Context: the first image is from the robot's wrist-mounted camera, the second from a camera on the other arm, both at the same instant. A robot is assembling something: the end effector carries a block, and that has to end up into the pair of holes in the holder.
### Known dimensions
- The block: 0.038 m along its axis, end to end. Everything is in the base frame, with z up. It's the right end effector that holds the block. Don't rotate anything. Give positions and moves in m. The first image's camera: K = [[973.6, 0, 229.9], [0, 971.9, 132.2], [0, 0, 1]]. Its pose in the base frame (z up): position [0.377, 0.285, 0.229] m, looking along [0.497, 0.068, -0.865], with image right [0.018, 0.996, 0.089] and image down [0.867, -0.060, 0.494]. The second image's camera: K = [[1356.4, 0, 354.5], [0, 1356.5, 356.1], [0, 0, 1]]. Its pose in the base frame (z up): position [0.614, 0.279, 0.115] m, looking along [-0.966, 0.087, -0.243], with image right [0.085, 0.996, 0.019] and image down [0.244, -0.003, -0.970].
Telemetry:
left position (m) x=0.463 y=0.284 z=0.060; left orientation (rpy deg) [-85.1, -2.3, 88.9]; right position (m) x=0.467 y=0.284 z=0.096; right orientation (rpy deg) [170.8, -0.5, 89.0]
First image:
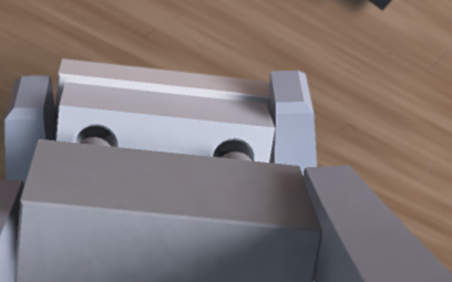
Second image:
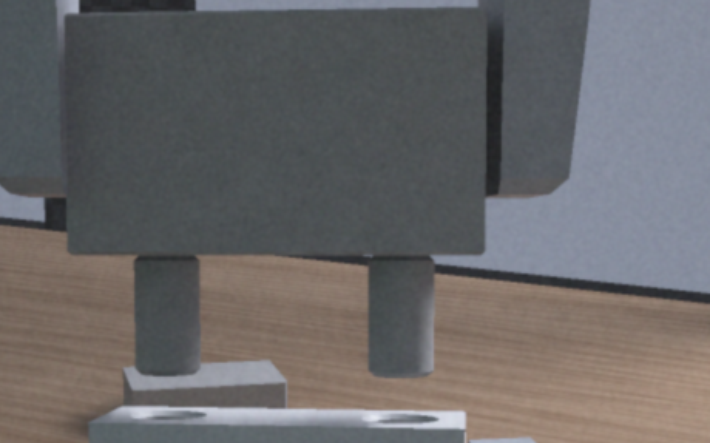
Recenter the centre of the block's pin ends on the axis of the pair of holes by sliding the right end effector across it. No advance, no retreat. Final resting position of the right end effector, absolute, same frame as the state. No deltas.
x=0.467 y=0.284 z=0.096
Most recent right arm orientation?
[170.8, -0.5, 89.0]
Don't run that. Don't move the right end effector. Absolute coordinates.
x=0.467 y=0.284 z=0.096
